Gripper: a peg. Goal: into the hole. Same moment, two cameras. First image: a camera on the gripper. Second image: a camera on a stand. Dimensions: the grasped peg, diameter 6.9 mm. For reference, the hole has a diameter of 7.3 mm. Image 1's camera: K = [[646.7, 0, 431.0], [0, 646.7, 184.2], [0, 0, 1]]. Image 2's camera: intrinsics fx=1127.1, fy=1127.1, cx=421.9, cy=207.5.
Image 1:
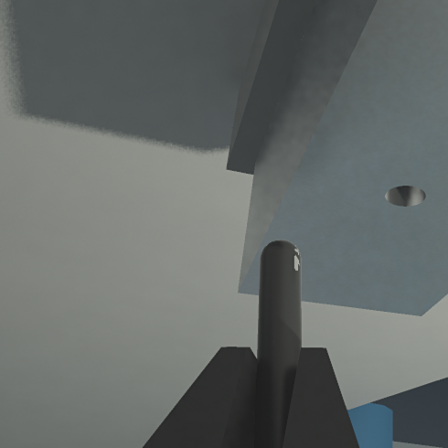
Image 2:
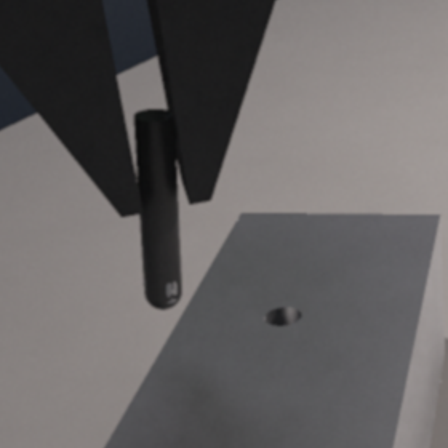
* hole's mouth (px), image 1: (405, 196)
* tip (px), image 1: (280, 242)
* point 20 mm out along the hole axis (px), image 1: (406, 301)
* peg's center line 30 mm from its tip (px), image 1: (278, 419)
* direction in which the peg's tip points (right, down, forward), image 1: [-0.11, -0.84, 0.53]
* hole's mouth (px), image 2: (282, 316)
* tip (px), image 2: (164, 307)
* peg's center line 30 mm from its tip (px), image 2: (156, 154)
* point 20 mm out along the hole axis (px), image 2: (273, 223)
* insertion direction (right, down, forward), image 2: [0.04, 0.91, 0.42]
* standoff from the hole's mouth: 8 mm
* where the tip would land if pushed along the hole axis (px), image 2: (169, 342)
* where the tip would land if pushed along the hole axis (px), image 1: (284, 204)
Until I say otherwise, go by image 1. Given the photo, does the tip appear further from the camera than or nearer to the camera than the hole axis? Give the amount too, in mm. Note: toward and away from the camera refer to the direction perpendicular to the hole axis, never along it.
further, 5 mm
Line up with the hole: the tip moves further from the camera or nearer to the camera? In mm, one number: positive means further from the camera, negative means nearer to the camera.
-5
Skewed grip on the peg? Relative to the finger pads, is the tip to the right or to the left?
left
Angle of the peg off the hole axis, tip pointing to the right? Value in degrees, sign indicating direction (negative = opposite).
-4.7
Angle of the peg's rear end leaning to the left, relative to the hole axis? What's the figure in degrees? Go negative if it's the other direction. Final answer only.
-4.7
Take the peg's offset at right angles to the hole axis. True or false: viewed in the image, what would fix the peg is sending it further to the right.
True
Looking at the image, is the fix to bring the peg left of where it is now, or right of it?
The fix is to bring it right.
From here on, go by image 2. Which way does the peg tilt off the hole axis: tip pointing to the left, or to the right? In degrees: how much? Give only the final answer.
left, 4.7°
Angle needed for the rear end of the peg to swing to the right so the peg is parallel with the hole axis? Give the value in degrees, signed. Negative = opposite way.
-4.7
